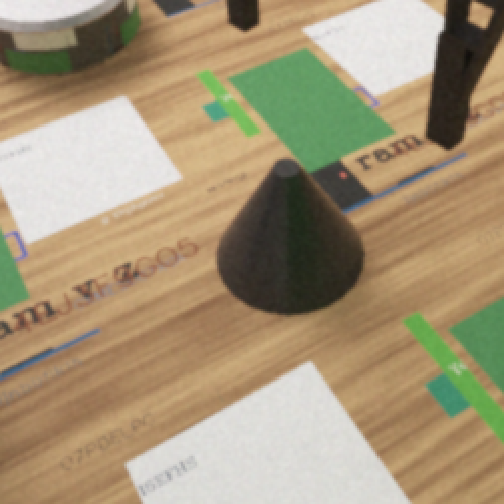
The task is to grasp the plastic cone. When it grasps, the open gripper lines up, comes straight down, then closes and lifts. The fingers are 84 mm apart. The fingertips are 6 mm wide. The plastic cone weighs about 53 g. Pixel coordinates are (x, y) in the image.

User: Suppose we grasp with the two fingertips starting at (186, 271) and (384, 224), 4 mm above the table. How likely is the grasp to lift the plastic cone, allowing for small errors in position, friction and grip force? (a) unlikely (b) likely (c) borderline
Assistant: c
